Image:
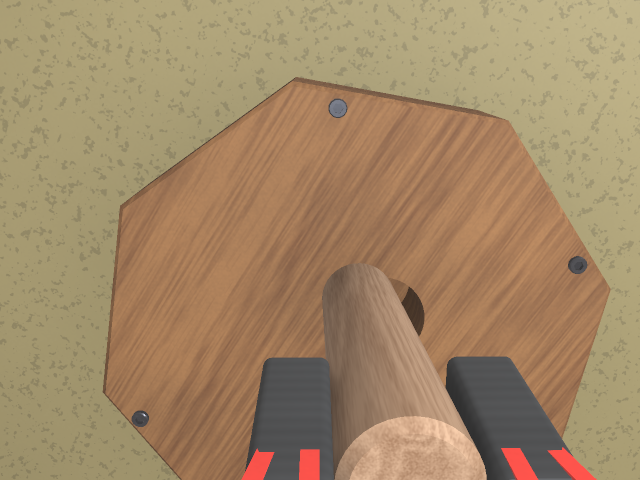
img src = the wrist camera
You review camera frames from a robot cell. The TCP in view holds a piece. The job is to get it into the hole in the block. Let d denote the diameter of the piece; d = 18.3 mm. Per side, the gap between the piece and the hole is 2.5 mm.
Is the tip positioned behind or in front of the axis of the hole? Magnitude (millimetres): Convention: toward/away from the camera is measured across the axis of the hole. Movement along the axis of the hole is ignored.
8 mm in front

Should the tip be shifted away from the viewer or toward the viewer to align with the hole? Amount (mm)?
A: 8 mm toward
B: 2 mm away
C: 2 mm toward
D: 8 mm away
D

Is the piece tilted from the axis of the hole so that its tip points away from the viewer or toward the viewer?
away

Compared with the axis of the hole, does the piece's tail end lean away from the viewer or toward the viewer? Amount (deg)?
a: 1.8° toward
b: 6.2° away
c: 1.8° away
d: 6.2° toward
d
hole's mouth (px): [380, 319]
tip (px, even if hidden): [357, 297]
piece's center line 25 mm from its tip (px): [366, 326]
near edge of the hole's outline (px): [371, 278]
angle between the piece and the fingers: 6.5°
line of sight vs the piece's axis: 15.4°
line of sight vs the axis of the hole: 23.9°
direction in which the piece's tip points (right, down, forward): [-0.01, -0.17, 0.99]
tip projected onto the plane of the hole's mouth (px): [357, 293]
